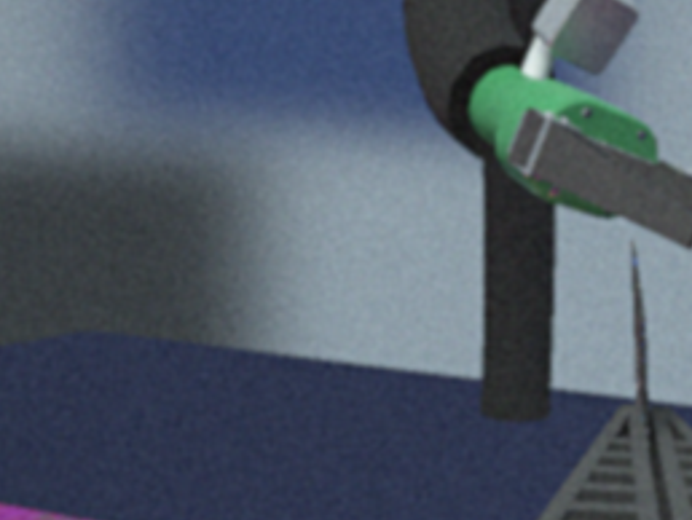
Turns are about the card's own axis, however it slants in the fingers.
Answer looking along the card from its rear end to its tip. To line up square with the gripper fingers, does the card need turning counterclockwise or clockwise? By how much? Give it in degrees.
clockwise, 4.8°
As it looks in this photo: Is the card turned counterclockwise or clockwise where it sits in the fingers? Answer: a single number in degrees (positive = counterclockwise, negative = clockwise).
4.8
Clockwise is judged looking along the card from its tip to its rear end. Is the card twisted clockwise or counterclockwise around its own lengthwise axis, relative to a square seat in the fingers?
clockwise
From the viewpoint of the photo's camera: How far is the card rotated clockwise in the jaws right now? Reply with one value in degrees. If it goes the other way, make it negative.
-4.8
